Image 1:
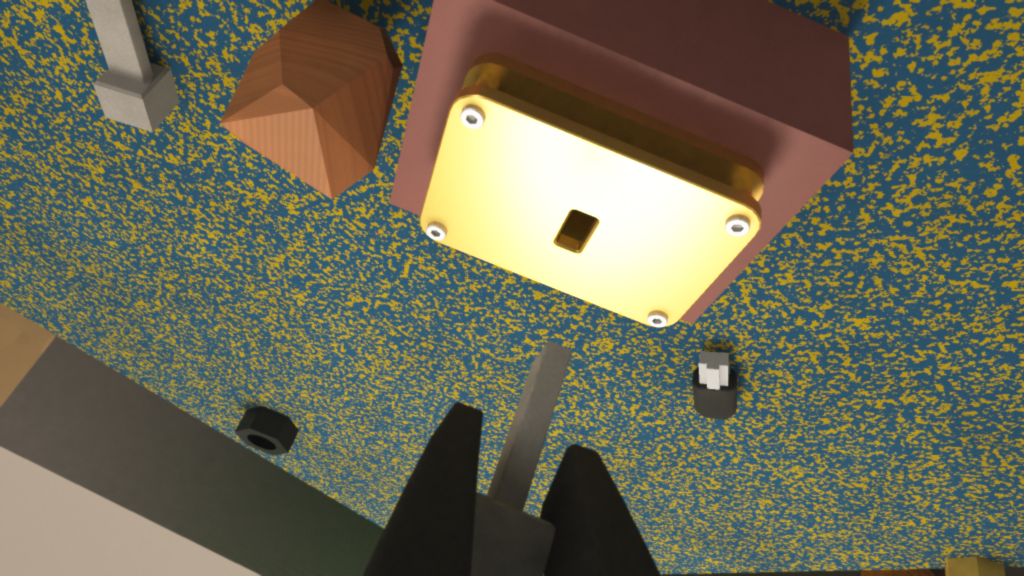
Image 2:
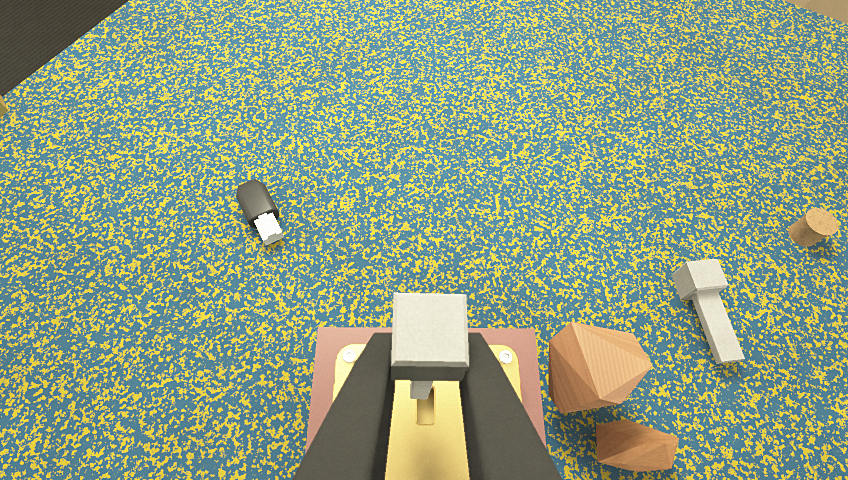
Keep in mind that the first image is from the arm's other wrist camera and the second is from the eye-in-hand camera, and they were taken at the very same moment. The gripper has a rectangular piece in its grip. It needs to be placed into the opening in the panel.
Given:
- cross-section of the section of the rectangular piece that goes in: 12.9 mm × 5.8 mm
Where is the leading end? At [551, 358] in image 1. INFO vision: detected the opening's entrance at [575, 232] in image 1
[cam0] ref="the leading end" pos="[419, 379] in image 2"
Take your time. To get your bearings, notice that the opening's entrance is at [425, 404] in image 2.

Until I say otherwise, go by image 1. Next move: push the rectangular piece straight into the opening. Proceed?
No. Swing the rectangular piece's rear end 3° right, pivoting on its leading end. Move the rectangular piece 2 mm left and 3 mm to the near side. Then guide it straight in.
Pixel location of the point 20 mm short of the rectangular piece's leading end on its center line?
[525, 438]
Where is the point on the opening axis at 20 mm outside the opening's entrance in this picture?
[558, 294]
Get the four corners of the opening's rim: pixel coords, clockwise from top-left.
[572, 209], [598, 220], [578, 253], [554, 243]
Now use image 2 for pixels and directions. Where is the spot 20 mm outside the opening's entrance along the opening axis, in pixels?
[426, 395]
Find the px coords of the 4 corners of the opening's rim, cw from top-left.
[417, 386], [434, 386], [434, 423], [416, 423]
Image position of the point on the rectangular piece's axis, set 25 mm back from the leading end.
[423, 359]
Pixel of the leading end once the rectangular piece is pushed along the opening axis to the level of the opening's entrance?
[418, 397]
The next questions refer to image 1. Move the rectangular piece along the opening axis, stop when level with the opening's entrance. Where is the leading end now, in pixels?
[582, 243]
